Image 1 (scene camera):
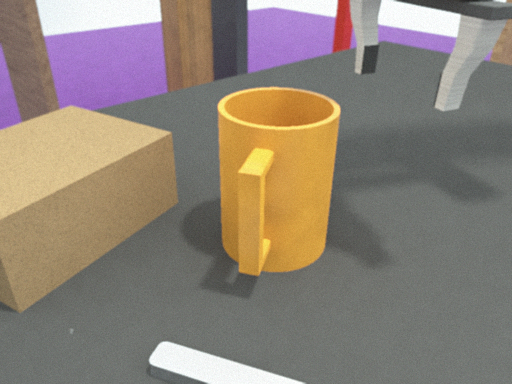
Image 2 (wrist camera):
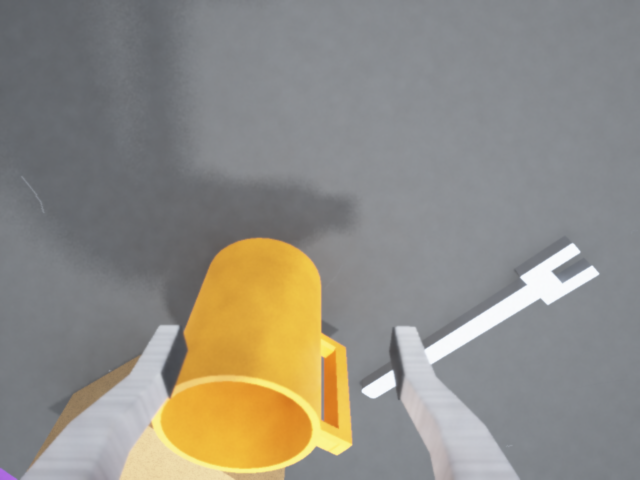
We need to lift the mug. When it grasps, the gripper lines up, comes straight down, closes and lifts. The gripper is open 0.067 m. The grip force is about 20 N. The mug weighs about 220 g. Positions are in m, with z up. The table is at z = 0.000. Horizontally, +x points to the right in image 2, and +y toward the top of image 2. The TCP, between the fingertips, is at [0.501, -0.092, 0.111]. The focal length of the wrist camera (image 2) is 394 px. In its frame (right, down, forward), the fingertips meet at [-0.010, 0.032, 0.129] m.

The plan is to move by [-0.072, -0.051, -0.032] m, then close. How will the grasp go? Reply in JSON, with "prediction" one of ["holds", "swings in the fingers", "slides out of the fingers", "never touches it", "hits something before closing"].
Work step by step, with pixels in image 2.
Open fingertips: [71, 362] and [215, 363]
Their height above the table: 0.079 m
Way in: clear.
The fingers overlap it by 0.022 m from their tips.
Width at the pads: 0.005 m
Once gripped, the pads press on it head-on.
Weight: about 220 g
Center of mass: [264, 340], 0.041 m horizontally from the middle of where it's gripped
The pads can hold that.
Answer: {"prediction": "holds"}

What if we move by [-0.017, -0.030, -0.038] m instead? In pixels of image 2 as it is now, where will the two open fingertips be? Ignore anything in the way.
[184, 320] and [333, 321]

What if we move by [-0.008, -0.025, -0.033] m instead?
[200, 322] and [355, 323]

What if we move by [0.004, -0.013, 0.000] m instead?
[205, 365] and [399, 366]

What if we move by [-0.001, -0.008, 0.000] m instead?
[186, 355] and [385, 356]

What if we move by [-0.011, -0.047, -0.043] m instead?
[206, 340] and [345, 341]

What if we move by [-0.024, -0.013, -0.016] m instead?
[140, 330] and [317, 331]

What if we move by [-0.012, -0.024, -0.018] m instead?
[178, 347] and [346, 348]

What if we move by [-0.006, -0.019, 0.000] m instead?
[178, 376] and [368, 377]
